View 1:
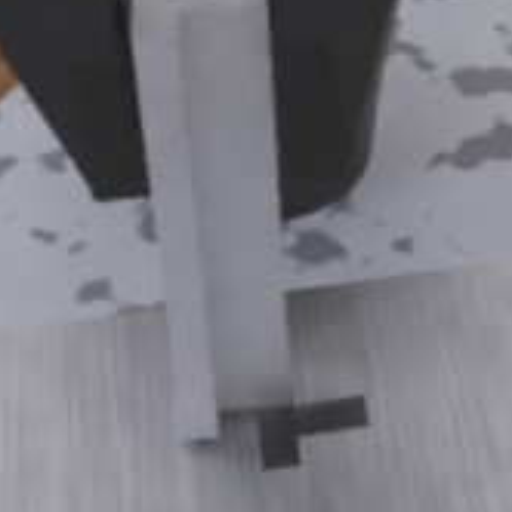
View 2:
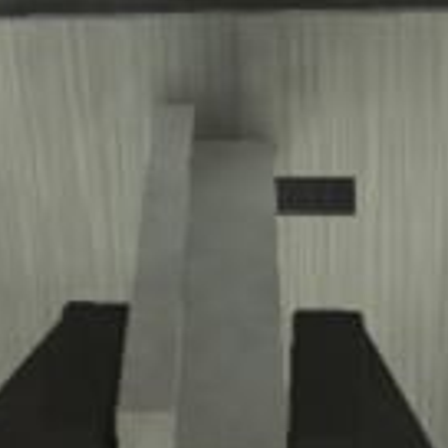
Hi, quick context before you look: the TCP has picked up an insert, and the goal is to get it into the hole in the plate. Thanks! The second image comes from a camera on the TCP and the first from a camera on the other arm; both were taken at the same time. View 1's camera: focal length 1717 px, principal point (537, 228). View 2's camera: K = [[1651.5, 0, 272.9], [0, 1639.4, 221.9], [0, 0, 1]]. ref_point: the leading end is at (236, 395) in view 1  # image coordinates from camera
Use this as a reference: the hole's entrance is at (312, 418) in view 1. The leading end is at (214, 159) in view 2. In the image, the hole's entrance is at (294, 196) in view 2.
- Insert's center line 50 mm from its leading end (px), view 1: (209, 107)
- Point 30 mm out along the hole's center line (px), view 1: (294, 264)
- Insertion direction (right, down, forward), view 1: [-0.02, 0.70, 0.71]
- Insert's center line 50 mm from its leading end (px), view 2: (206, 383)
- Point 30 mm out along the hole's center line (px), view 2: (289, 327)
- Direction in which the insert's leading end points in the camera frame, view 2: [-0.02, -0.45, 0.89]
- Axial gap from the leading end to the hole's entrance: 1 mm
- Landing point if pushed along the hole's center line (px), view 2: (214, 157)
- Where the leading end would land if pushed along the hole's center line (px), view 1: (236, 397)

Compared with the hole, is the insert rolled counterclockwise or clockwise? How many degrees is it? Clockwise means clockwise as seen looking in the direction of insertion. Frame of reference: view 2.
Clockwise, 3°

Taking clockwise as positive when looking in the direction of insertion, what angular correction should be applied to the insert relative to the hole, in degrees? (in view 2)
-3°

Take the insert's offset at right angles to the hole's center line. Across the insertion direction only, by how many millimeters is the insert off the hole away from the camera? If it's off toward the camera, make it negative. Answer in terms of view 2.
-4 mm

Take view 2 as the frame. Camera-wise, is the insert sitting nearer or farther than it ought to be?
nearer

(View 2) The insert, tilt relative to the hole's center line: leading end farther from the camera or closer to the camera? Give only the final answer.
Farther

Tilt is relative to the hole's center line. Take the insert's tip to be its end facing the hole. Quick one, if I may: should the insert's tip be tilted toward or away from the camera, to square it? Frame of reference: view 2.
Toward

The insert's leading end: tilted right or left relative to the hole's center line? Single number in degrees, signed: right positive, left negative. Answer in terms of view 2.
-3

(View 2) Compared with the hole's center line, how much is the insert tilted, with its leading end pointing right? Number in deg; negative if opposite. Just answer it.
-3

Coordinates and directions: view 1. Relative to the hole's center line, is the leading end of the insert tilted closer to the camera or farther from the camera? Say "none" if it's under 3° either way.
none
